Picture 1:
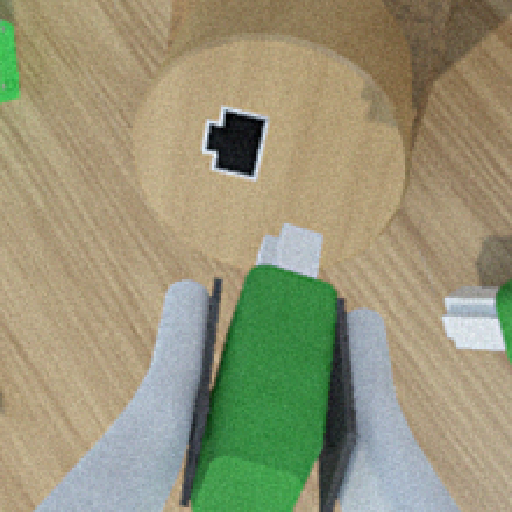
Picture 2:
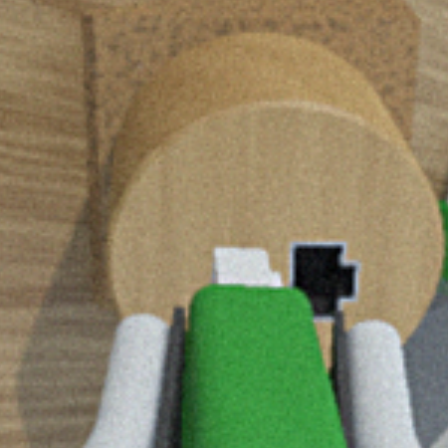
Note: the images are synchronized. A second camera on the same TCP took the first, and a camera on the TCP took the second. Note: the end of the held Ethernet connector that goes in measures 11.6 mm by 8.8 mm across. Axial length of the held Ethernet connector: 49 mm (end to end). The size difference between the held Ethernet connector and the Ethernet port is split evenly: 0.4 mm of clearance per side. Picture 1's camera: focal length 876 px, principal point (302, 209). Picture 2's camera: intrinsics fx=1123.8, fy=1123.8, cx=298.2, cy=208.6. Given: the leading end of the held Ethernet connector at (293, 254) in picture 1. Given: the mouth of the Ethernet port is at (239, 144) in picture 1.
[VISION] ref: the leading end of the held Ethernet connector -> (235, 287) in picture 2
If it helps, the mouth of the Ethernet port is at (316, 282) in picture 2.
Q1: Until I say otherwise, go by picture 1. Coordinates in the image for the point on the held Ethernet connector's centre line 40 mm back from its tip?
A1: (257, 440)
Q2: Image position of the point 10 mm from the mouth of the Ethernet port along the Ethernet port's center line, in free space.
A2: (229, 174)
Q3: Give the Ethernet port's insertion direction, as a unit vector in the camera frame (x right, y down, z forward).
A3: [0.11, -0.57, 0.82]
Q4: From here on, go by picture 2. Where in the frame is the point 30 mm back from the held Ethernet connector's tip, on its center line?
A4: (254, 423)
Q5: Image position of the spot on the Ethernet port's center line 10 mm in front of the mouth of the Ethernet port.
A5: (326, 315)
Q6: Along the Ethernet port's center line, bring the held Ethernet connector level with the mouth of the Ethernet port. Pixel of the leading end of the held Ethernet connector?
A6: (227, 233)
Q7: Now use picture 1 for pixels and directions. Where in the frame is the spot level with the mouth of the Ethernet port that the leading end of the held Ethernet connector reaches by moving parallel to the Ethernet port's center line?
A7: (304, 198)
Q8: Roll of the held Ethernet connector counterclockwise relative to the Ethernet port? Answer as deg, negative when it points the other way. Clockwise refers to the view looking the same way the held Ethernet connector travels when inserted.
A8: -5.1
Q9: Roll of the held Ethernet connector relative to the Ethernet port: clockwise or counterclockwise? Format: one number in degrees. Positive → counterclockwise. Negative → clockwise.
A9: -5.1
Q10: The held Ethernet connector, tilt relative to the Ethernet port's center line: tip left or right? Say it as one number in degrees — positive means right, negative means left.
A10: 0.0
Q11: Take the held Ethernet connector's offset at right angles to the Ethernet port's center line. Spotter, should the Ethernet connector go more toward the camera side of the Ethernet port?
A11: Yes
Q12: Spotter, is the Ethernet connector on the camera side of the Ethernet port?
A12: No
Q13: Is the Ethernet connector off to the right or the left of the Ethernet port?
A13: It's off to the right.
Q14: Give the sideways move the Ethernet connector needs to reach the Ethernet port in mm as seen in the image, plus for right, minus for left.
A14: -13.6 mm
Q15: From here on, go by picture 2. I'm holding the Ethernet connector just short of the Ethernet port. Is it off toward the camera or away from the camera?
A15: It's off toward the camera.
